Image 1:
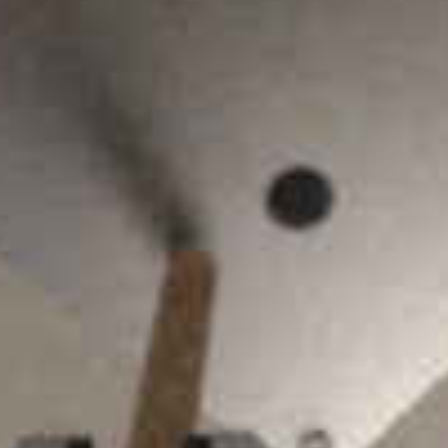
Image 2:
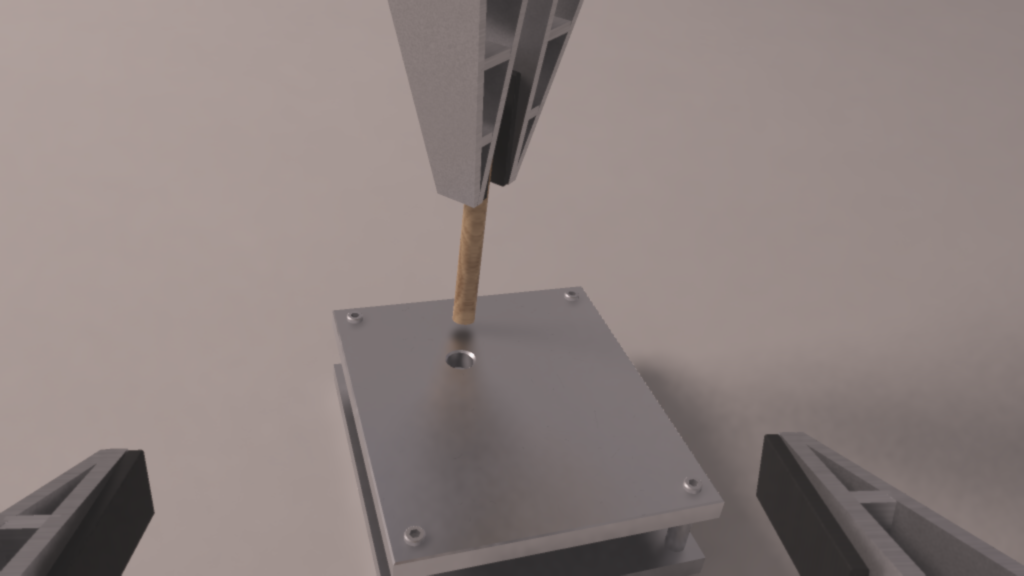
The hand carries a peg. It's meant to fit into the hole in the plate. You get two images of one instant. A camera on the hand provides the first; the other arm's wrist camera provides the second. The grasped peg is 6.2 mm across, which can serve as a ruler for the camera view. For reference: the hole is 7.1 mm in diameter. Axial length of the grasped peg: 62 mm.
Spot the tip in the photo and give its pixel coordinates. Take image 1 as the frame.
(191, 271)
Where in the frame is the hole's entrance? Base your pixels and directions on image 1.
(299, 199)
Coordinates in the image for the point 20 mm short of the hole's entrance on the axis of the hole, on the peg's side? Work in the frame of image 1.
(320, 278)
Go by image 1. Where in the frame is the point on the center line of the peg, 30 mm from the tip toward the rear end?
(164, 425)
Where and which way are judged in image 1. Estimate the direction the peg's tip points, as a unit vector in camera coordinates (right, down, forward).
[0.07, -0.43, 0.90]
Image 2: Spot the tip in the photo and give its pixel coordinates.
(463, 319)
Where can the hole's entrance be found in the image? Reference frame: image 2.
(460, 359)
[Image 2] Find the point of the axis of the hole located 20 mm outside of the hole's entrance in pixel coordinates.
(465, 297)
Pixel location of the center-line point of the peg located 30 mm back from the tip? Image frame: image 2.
(474, 218)
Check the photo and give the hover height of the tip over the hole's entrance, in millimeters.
2.8 mm
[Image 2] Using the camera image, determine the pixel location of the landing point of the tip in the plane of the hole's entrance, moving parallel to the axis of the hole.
(462, 327)
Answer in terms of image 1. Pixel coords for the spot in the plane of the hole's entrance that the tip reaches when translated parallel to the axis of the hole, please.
(190, 260)
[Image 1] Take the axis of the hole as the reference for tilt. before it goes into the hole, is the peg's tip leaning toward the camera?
yes
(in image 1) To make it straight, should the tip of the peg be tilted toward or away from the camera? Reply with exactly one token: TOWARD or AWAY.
AWAY
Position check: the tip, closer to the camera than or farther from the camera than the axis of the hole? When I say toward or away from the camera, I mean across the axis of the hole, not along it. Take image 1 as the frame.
farther
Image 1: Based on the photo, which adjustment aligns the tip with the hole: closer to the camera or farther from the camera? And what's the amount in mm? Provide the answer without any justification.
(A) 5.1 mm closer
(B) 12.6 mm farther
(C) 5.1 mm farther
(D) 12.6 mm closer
A
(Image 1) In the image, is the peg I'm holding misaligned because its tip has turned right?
Yes
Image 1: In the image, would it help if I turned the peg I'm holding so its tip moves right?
No
